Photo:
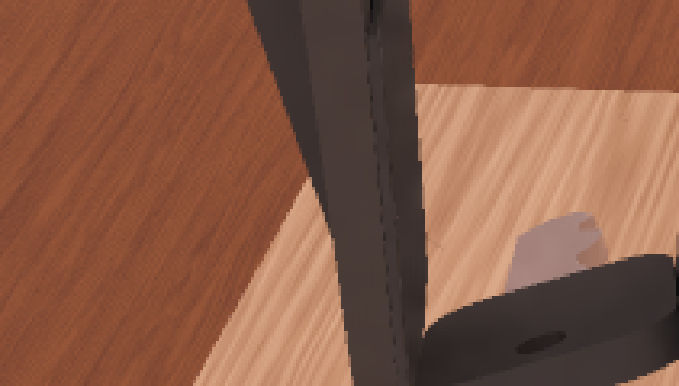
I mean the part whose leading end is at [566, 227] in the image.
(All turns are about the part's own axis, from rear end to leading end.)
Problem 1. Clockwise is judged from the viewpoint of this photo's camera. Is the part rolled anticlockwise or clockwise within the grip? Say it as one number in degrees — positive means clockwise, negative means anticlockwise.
-17.5

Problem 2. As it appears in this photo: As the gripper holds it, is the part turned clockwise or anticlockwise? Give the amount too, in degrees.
17.5° anticlockwise

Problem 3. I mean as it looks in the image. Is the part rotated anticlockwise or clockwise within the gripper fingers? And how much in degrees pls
17.5° anticlockwise

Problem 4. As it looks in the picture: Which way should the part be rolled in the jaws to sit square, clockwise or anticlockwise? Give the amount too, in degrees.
17.5° clockwise
